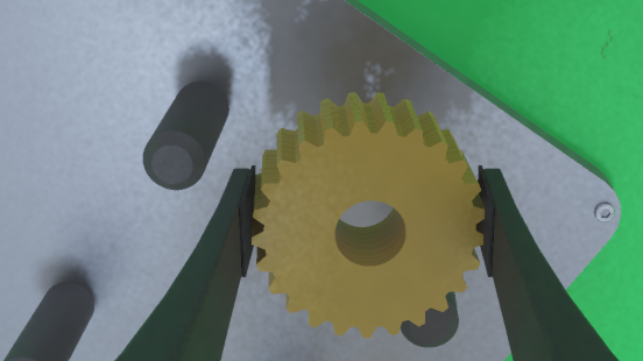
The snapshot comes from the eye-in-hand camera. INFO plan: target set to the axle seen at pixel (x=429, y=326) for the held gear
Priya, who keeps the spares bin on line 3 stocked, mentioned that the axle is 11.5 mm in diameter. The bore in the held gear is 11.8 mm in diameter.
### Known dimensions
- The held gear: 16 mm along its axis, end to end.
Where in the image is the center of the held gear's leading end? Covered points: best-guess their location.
(362, 196)
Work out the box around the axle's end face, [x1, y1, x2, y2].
[410, 309, 449, 343]
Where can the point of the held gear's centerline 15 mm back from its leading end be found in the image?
(369, 230)
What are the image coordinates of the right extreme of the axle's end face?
(449, 326)
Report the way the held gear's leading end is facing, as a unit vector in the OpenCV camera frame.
[-0.08, -0.36, 0.93]
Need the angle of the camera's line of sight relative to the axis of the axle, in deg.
30 deg
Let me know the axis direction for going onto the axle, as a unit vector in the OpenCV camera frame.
[0.01, -0.37, 0.93]
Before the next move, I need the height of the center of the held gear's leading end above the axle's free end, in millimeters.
2.4 mm
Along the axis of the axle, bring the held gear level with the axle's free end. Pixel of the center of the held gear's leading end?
(363, 191)
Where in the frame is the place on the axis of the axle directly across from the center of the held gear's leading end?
(430, 333)
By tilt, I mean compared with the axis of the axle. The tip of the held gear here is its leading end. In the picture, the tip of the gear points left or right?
left
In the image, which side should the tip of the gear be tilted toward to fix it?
Right
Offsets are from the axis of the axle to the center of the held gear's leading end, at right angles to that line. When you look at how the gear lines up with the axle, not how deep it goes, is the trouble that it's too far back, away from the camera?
No
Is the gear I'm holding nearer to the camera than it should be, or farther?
It's nearer than it should be.
